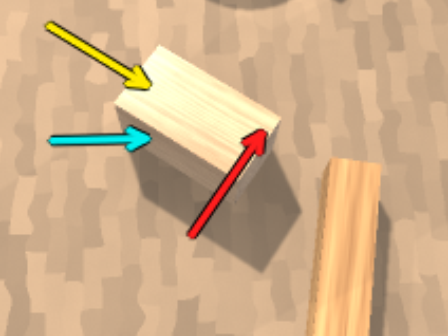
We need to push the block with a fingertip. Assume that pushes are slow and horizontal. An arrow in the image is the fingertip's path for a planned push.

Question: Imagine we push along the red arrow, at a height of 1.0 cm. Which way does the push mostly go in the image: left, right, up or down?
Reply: up

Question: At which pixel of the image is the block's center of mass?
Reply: (197, 126)

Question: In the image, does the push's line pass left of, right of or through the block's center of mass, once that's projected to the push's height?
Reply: Right of it

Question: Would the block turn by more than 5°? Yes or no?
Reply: Yes
